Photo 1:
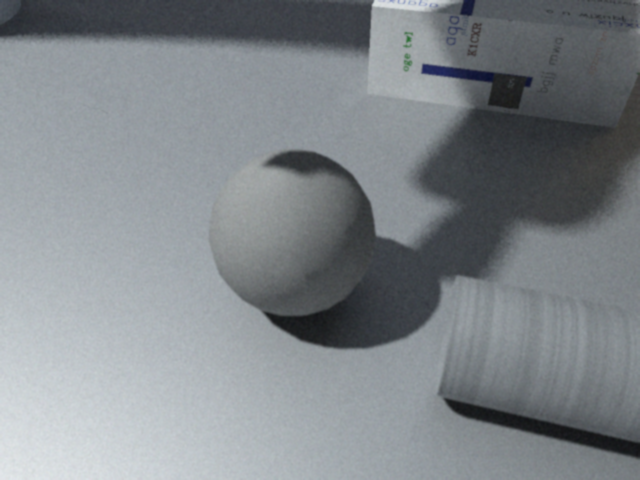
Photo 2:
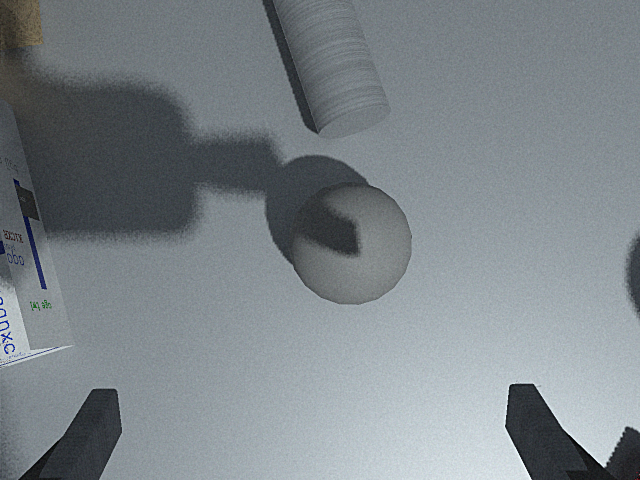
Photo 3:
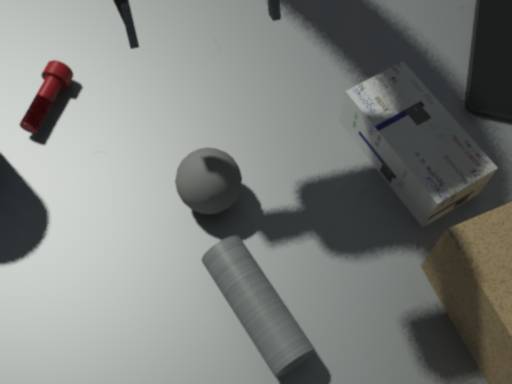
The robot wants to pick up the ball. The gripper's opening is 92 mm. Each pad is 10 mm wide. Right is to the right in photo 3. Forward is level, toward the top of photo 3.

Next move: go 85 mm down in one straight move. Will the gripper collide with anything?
No.
